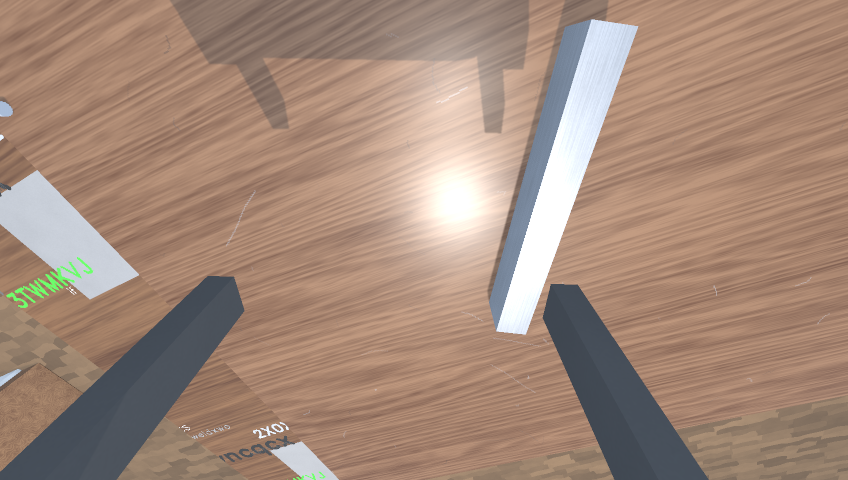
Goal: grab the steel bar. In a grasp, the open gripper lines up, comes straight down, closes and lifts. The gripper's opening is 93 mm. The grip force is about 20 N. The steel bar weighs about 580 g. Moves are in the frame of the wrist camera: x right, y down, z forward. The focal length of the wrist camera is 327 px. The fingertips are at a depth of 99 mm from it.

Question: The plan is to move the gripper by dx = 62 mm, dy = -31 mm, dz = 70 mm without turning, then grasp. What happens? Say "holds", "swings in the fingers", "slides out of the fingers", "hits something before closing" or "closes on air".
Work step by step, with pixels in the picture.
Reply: Open fingertips: (435, 211) and (615, 215)
Their height above the table: 15 mm
Way in: clear.
The fingers overlap it by 12 mm from their tips.
Width at the pads: 18 mm
Once gripped, the pads press on it about 5° from head-on.
Weight: about 580 g
Center of mass: (542, 203), 5 mm horizontally from the middle of where it's gripped
The pads can hold that.
Answer: holds
